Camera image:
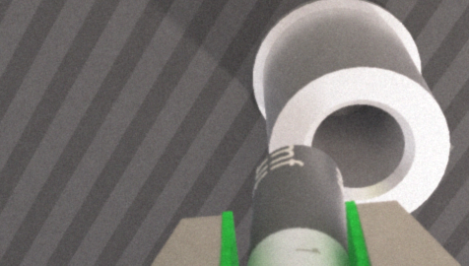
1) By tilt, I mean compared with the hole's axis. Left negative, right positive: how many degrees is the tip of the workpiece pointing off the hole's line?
3.7°
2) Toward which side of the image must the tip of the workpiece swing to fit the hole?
Left
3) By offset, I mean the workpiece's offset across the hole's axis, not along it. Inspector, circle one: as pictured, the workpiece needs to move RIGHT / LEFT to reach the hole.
Right
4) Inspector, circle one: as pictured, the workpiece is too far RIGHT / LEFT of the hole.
Left
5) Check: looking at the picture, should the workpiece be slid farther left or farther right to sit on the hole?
Farther right
